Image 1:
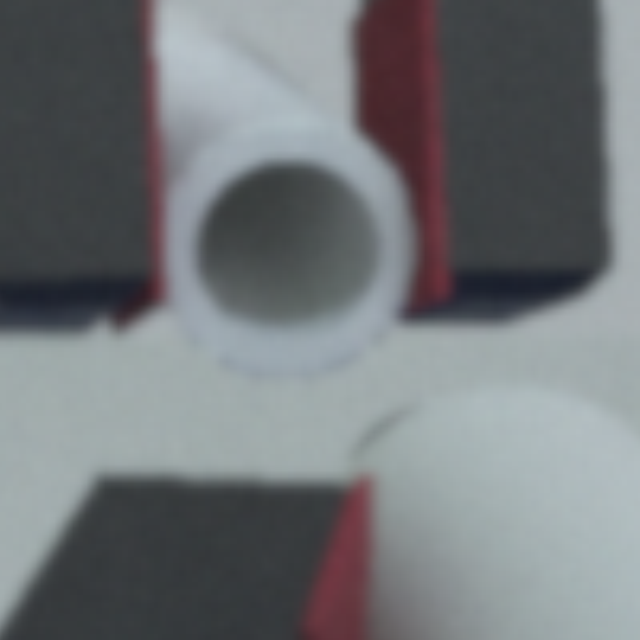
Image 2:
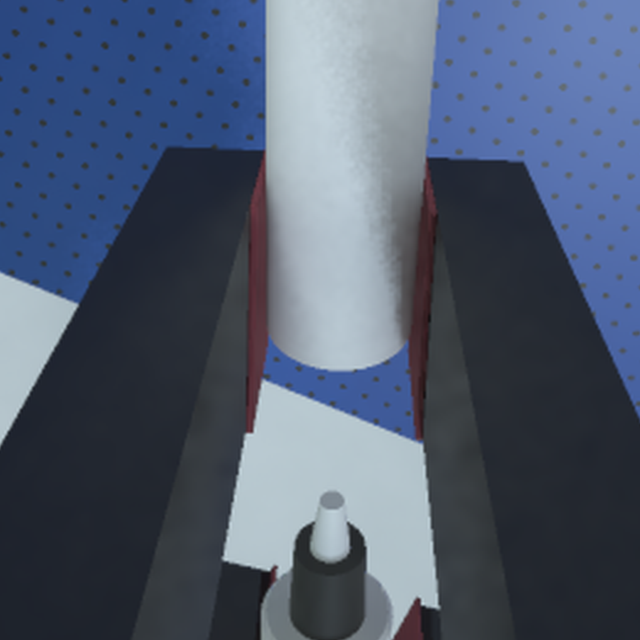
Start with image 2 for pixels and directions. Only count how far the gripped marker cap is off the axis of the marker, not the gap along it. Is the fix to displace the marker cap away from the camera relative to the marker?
Yes
